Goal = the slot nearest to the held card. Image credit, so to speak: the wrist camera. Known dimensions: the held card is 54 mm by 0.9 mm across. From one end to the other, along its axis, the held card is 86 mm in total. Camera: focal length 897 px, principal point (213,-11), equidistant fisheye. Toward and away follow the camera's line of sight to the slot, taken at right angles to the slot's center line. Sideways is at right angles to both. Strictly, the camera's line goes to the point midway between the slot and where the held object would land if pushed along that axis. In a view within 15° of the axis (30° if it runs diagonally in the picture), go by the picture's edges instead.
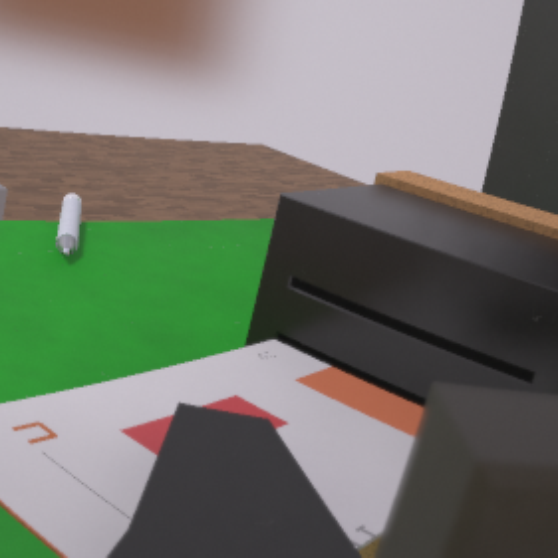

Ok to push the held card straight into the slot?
Yes. It's lined up and straight, so slide it straight in.
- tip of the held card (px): (382,391)
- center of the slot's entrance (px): (385,388)
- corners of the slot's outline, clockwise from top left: (278,334), (510,436), (506,445), (276,342)
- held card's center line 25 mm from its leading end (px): (310,423)
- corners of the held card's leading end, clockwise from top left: (280,341), (499,439), (497,443), (279,345)
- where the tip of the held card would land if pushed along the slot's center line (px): (387,389)
